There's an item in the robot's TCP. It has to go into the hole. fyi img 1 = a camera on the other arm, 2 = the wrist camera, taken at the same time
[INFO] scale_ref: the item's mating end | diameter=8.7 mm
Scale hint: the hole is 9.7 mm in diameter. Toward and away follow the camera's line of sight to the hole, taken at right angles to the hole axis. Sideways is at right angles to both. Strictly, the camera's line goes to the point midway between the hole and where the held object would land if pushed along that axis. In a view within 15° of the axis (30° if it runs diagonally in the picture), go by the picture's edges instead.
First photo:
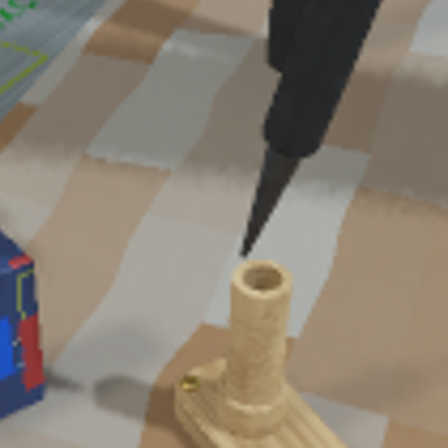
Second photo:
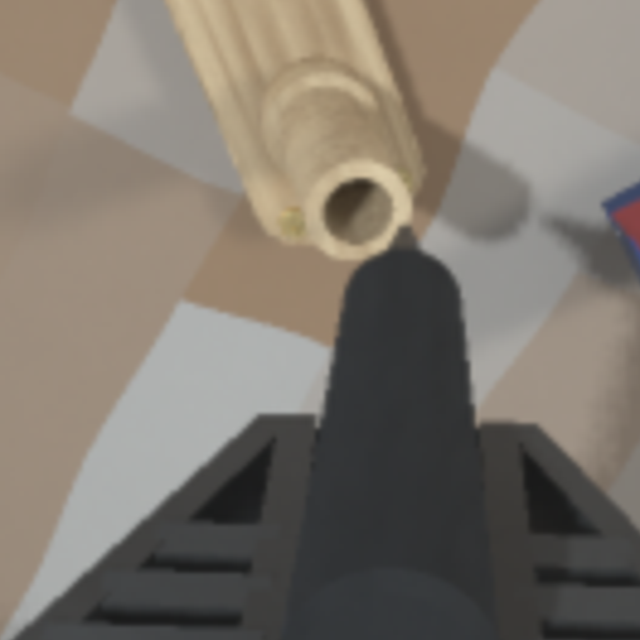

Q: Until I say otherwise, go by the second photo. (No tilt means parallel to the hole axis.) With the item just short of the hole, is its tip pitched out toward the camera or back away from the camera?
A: Back away from the camera
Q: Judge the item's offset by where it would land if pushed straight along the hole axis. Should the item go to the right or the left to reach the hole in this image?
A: The left
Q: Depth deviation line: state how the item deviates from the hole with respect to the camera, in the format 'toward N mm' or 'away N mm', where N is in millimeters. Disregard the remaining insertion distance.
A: away 2.0 mm
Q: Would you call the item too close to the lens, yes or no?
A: No
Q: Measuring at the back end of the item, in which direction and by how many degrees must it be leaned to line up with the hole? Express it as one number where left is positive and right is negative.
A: -6°
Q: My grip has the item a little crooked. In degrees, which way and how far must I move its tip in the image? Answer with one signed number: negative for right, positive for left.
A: 6°
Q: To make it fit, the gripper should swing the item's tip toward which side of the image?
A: Left
